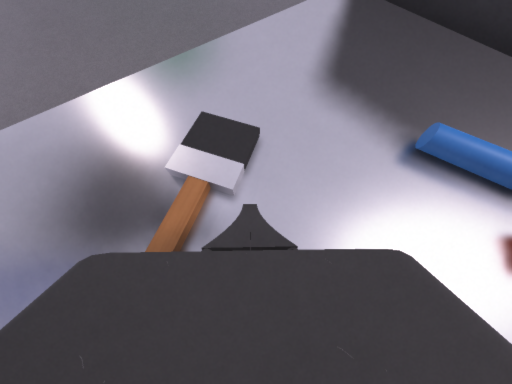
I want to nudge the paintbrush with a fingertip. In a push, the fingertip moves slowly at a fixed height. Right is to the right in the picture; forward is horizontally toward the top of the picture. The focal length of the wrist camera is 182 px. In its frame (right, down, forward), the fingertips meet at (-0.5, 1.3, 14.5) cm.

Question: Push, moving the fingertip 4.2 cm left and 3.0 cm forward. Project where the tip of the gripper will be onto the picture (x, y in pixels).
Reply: (201, 175)

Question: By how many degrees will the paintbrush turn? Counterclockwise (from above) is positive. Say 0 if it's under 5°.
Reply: 0
